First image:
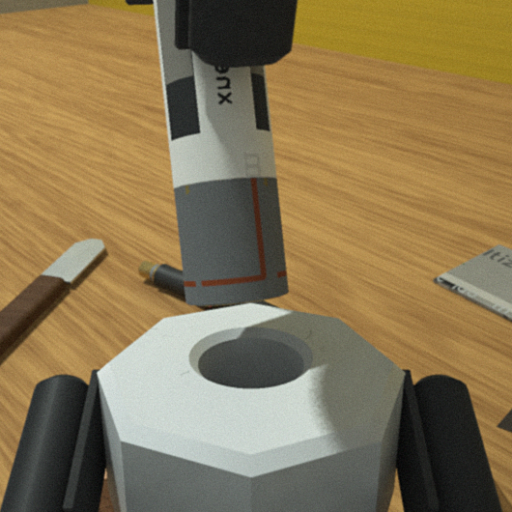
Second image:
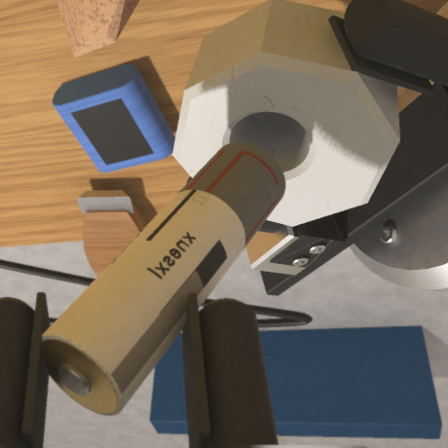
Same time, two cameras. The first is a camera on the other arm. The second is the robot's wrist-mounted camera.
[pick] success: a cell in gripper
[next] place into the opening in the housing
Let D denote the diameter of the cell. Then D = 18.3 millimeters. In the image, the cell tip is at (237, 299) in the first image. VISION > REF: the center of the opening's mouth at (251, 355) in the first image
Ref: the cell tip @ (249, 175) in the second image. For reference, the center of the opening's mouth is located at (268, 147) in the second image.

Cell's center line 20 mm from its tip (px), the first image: (225, 186)
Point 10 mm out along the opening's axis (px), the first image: (251, 304)
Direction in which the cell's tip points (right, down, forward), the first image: [0.11, 0.99, 0.02]
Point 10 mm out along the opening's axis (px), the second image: (263, 175)
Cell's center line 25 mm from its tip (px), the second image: (195, 238)
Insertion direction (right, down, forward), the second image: [0.27, -0.67, 0.69]
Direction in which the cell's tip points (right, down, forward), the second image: [0.58, -0.53, 0.62]
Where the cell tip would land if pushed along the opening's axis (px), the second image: (254, 148)
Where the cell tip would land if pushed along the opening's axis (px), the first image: (238, 348)

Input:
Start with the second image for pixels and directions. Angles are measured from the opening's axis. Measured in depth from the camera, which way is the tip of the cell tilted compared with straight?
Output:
Away from the camera

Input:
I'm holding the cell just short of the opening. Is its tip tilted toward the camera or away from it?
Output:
Away from the camera.

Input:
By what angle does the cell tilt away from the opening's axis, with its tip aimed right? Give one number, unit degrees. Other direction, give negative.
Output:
19

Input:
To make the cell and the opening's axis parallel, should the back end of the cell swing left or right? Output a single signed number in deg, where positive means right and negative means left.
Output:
19

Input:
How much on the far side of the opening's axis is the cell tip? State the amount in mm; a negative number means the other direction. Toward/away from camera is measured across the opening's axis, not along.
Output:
0.9

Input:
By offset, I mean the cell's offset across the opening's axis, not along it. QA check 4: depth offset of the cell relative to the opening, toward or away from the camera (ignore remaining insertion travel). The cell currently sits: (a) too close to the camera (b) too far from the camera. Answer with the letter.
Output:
b

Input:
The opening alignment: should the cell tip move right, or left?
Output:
Right

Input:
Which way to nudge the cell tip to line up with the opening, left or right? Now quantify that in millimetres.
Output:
3.2 mm right

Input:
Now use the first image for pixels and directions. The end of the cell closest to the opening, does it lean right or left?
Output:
It leans right.

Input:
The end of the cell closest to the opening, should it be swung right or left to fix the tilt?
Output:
It should be swung left.
